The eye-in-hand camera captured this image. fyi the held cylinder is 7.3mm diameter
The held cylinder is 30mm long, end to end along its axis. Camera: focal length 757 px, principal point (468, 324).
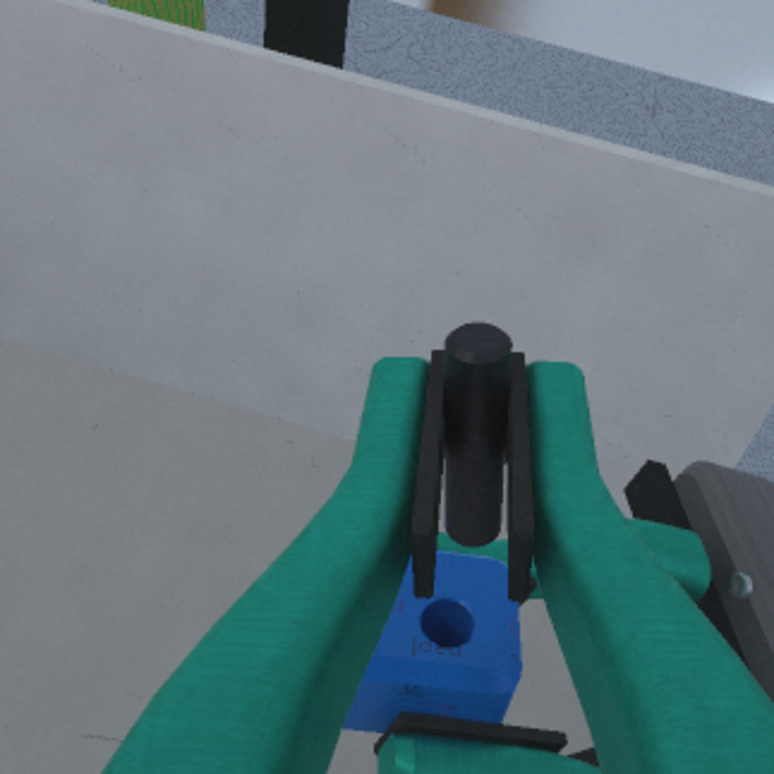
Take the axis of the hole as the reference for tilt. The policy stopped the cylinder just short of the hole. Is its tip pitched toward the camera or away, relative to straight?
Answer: Its tip is pitched away from the camera.
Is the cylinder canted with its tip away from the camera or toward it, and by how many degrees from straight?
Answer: Tip away from the camera, 2°
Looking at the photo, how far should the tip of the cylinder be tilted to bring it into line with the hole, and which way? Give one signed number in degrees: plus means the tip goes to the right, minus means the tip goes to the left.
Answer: -10°
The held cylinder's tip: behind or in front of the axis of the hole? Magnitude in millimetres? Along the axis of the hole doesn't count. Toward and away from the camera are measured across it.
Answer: in front, 1.6 mm
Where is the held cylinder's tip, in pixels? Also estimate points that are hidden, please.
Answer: (472, 528)
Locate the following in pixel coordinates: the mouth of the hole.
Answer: (447, 621)
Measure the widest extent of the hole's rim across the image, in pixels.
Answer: 54 px
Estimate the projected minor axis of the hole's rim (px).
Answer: 47 px
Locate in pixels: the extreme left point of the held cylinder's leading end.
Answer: (451, 524)
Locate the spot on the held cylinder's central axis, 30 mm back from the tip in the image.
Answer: (478, 340)
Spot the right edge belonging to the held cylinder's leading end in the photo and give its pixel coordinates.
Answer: (494, 532)
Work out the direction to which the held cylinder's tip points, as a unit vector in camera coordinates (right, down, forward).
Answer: [-0.02, 0.83, 0.56]
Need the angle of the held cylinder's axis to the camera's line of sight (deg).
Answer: 41°
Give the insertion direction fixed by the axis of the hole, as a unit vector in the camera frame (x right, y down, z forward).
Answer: [-0.19, 0.81, 0.55]
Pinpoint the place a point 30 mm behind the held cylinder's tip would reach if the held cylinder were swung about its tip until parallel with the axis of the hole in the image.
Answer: (527, 344)
